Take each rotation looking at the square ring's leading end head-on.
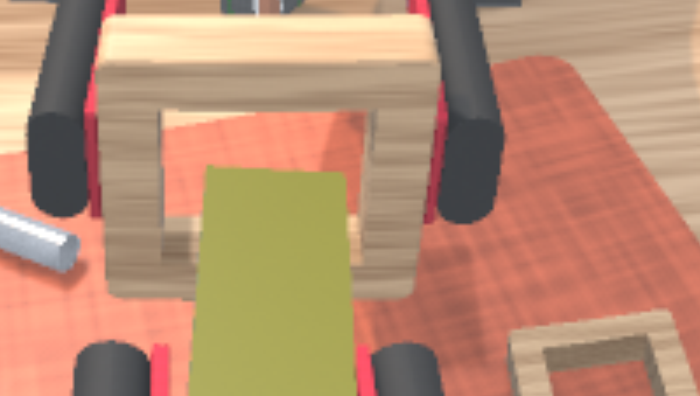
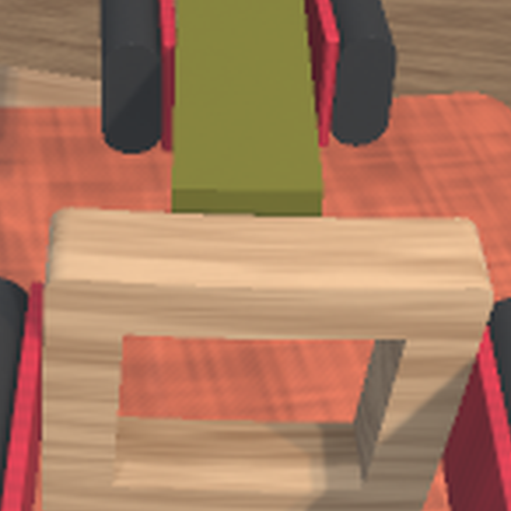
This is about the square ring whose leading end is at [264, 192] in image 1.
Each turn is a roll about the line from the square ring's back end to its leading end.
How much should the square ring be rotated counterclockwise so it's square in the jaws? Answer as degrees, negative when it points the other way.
0.0
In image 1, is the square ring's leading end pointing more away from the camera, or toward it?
toward
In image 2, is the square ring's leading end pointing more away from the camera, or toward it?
away
